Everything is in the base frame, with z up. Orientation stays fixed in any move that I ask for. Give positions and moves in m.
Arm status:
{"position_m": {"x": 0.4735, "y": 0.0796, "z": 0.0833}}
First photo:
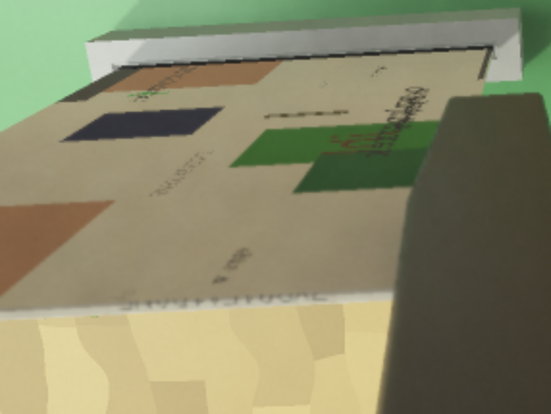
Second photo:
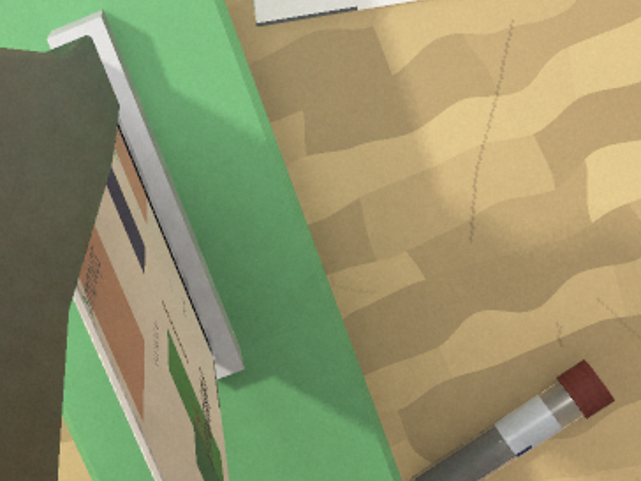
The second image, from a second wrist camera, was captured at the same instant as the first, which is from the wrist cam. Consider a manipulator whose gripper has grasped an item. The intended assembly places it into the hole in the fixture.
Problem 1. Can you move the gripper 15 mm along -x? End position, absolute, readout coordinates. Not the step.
{"x": 0.4585, "y": 0.0796, "z": 0.0833}
